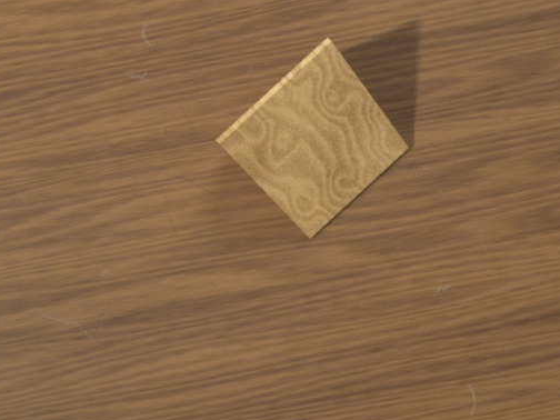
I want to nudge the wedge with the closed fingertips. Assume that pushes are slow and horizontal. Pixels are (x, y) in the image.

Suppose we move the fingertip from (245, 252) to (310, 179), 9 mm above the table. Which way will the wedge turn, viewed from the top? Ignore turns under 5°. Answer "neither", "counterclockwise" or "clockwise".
counterclockwise
